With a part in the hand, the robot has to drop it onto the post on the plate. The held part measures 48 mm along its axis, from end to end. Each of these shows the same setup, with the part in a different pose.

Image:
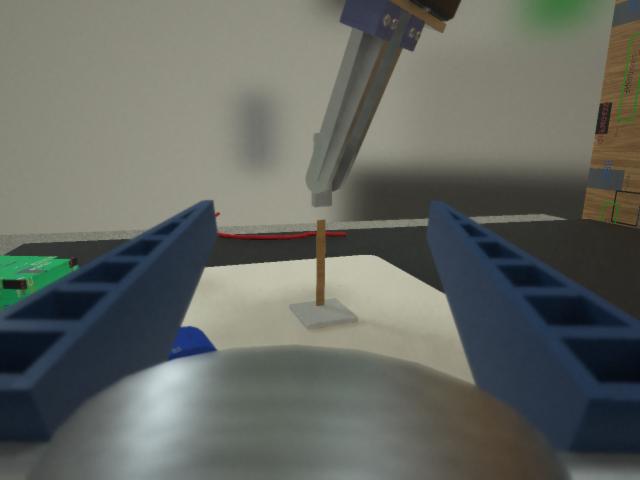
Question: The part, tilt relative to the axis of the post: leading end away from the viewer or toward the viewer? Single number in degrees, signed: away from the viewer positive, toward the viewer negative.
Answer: -0.4

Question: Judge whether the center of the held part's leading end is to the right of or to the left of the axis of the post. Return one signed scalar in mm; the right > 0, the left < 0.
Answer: 0.1

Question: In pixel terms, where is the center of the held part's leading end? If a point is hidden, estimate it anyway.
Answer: [321, 206]

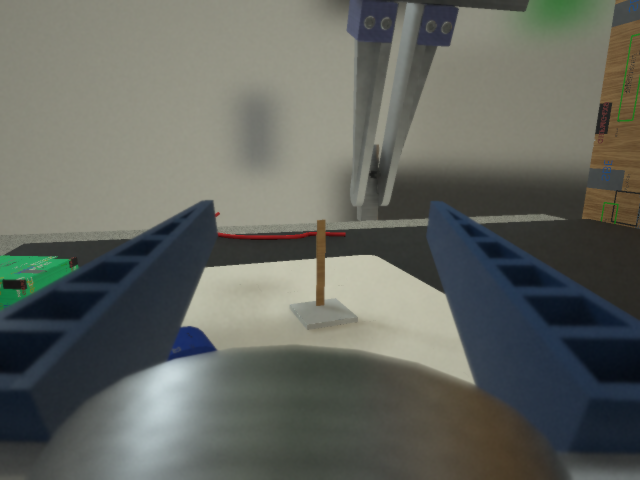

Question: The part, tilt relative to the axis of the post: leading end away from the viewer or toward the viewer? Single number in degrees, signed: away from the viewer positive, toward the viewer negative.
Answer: 0.0

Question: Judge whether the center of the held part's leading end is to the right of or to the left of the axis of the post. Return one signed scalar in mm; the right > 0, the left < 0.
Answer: 30.4

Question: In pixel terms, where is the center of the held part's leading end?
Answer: [367, 220]

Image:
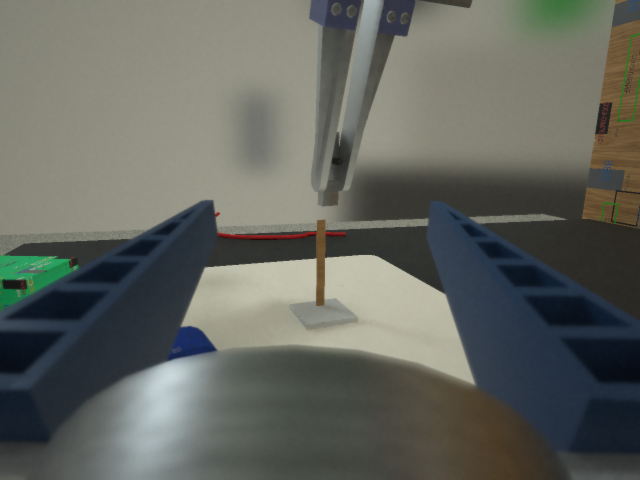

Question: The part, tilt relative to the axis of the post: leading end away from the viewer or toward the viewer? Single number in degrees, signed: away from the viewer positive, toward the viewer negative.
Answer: 1.7

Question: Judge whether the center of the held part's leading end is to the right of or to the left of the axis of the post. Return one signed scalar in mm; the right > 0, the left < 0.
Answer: 4.2

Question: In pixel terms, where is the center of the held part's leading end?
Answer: [327, 205]

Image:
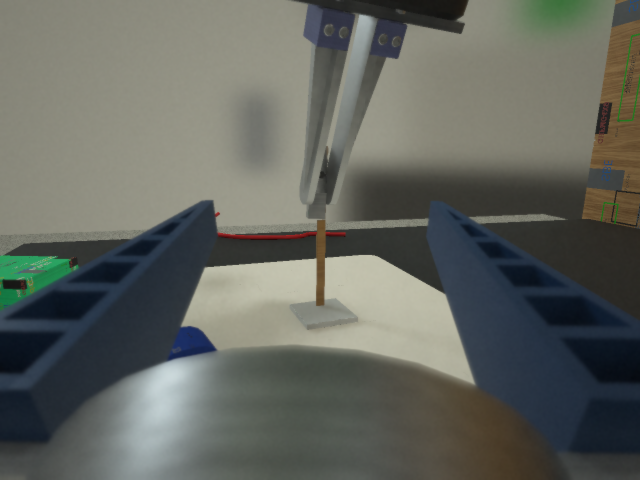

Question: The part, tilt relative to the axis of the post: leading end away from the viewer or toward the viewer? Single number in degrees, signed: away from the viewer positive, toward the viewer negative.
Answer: -0.8

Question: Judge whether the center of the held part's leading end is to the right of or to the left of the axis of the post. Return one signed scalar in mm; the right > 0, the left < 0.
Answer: -3.9

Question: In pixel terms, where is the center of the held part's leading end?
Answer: [315, 218]

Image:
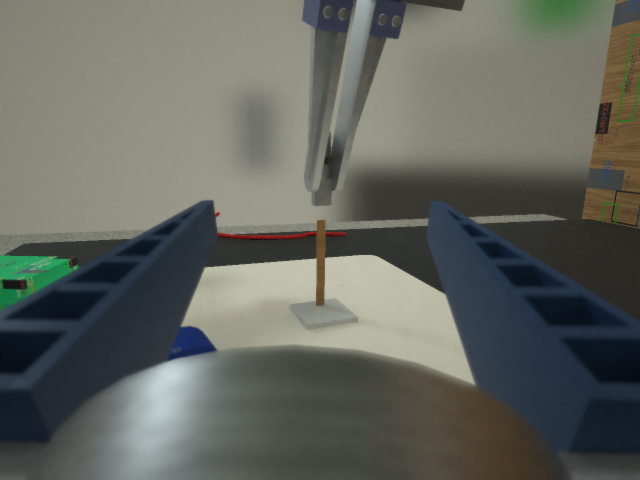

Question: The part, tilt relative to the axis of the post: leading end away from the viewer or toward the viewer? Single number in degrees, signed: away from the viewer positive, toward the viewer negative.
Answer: 0.0

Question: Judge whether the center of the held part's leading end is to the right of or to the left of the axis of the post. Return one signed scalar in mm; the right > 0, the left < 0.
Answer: 0.0

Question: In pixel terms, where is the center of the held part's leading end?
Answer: [321, 205]

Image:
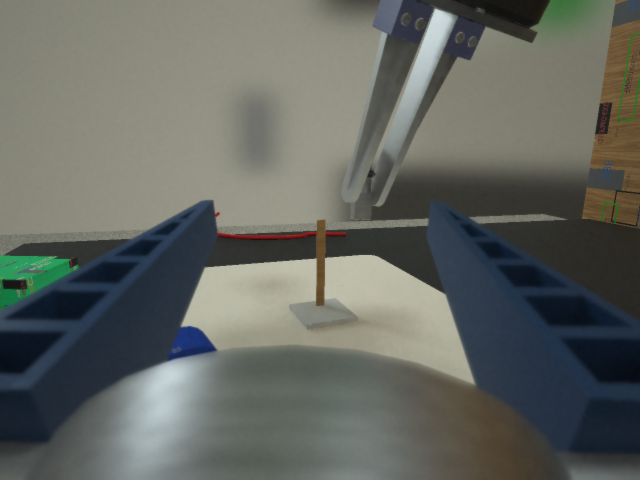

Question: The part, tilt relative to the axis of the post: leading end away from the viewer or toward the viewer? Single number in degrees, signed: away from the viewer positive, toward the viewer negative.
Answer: -0.4

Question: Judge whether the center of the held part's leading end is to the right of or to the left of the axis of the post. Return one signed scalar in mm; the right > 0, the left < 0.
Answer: 25.9

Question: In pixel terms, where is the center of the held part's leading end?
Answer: [360, 218]

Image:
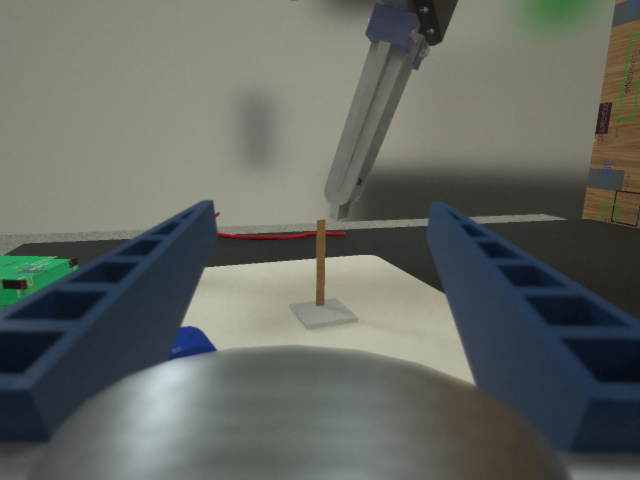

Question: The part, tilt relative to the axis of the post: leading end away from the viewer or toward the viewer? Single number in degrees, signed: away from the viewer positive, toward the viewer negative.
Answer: 13.4

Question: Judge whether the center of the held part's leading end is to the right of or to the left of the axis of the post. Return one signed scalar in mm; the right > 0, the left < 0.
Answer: 11.7

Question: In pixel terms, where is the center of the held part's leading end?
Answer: [338, 217]
